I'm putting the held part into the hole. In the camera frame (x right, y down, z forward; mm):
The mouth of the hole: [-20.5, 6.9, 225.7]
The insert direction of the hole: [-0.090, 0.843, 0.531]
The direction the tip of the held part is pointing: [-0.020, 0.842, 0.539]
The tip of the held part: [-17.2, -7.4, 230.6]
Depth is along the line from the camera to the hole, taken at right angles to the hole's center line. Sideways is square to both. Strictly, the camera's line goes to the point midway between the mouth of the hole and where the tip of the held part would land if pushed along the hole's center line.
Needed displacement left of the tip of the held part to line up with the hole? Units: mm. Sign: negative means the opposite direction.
2.9
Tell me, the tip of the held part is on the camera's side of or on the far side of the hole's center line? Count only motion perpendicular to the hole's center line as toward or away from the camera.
Far side
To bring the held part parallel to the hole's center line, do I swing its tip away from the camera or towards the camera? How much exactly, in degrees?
0°
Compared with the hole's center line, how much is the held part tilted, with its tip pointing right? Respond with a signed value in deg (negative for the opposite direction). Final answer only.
4
